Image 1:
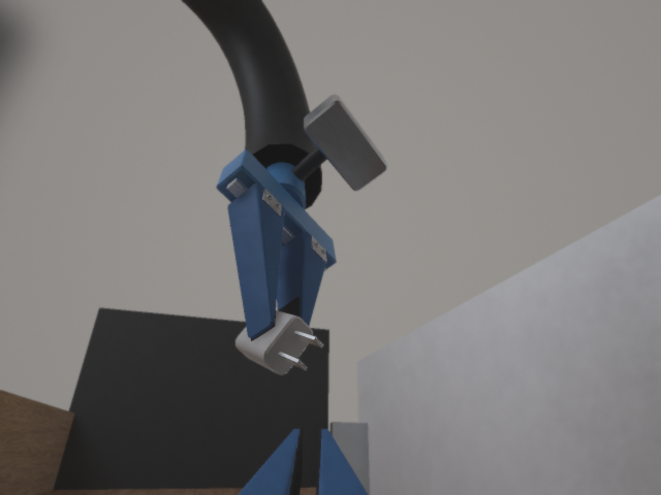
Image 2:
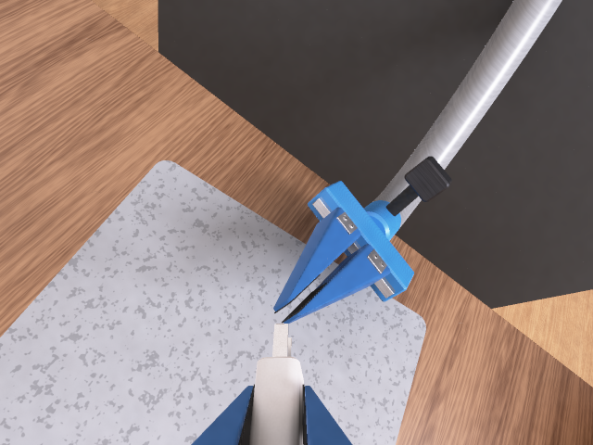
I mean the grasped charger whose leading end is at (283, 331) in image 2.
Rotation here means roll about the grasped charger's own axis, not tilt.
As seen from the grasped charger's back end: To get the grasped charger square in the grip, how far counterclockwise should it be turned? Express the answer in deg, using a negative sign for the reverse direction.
-6

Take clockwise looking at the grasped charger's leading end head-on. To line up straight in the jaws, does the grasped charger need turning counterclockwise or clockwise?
counterclockwise
